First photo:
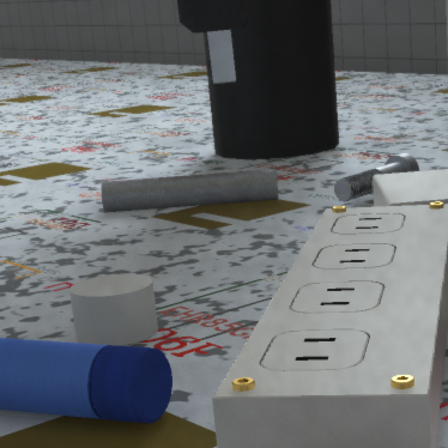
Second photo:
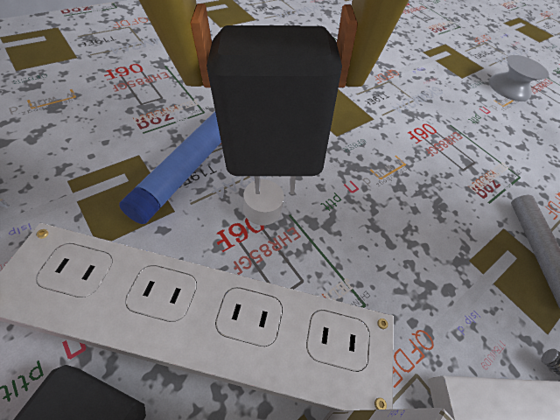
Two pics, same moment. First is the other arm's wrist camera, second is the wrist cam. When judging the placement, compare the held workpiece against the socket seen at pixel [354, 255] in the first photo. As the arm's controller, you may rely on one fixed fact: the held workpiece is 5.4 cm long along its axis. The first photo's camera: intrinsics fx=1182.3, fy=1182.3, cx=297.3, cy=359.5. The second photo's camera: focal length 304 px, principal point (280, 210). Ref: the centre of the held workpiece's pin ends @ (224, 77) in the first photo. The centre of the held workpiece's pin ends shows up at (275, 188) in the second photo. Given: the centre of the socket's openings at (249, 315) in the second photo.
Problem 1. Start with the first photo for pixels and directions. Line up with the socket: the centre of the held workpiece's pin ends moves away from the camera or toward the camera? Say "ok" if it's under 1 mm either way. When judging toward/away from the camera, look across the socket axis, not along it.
Toward

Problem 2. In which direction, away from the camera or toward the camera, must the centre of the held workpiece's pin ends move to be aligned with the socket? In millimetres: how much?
Toward, 3.5 mm

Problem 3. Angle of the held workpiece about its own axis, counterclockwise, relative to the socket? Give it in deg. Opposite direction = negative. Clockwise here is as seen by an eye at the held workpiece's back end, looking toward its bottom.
13.3

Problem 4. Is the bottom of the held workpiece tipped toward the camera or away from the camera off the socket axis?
Away

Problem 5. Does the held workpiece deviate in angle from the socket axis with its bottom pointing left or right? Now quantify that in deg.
Right, 1.1 deg
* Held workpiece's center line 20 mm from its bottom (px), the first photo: (215, 3)
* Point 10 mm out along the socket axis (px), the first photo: (353, 221)
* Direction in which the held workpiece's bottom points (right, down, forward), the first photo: [0.09, 0.90, 0.43]
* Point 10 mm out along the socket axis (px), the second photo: (250, 309)
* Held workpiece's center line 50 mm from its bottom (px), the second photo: (274, 56)
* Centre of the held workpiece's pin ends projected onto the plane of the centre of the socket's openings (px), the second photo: (263, 250)
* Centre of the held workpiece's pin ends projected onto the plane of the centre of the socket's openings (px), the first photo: (240, 261)

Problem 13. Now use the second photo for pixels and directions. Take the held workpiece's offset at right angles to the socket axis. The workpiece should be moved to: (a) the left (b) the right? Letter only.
a

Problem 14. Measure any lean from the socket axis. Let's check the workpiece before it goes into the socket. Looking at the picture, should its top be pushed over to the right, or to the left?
Right
